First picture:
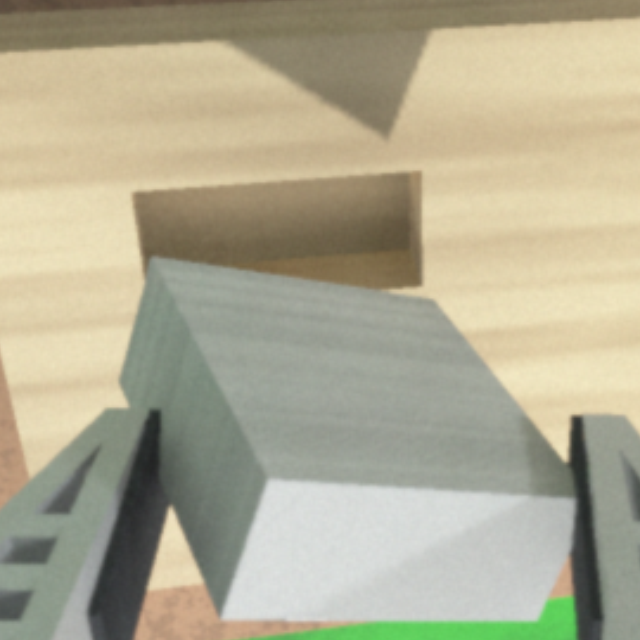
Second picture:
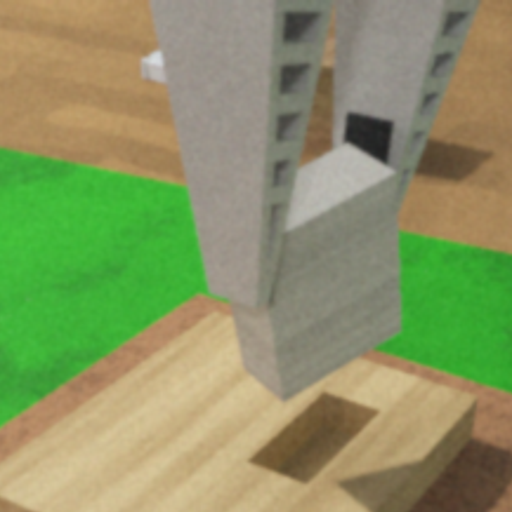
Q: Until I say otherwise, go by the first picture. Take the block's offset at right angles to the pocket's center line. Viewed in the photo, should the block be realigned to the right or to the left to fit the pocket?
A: Right
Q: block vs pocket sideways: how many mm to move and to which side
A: 2.3 mm, right
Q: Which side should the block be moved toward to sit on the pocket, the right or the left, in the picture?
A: right
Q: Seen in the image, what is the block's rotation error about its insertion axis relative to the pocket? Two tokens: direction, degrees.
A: clockwise 21
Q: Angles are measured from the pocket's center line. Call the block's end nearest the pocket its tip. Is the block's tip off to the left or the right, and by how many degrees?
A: The left, 12°
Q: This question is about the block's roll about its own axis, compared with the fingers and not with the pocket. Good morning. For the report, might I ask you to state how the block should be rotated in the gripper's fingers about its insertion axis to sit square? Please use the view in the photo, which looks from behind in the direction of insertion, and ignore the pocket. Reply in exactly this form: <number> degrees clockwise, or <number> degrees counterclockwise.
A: 21 degrees counterclockwise
